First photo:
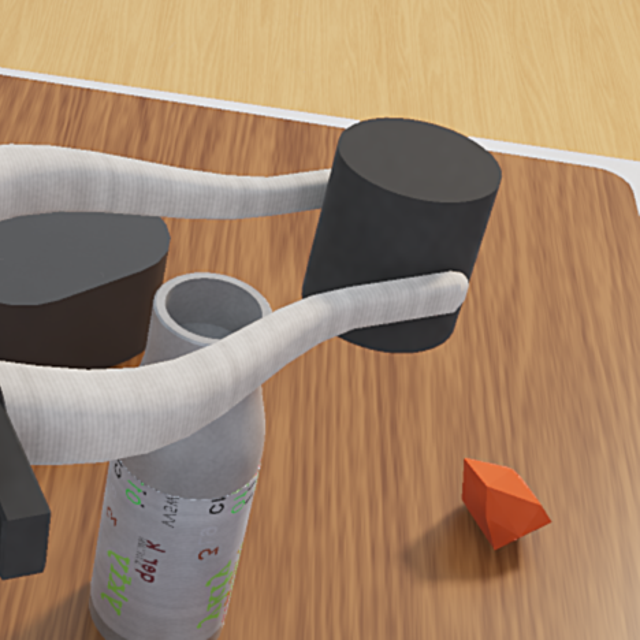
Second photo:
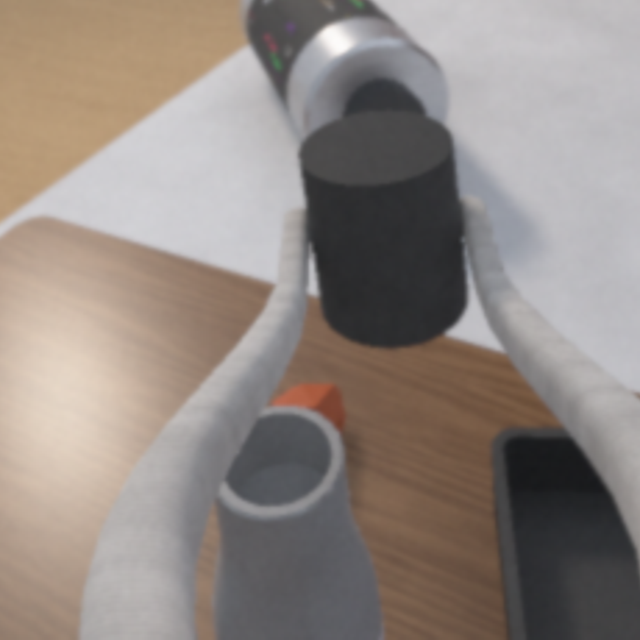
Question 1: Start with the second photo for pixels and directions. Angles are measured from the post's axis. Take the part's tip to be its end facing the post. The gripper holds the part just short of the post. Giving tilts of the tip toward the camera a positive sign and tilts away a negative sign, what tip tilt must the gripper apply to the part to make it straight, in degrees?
-2°

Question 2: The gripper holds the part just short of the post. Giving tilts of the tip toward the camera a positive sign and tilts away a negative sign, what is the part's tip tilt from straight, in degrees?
+2°

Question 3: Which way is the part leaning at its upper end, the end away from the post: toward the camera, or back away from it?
Back away from it

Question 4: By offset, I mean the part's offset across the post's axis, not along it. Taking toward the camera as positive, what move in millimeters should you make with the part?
16 mm

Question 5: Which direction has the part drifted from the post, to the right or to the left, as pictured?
It has drifted to the right.

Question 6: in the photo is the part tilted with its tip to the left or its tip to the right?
right
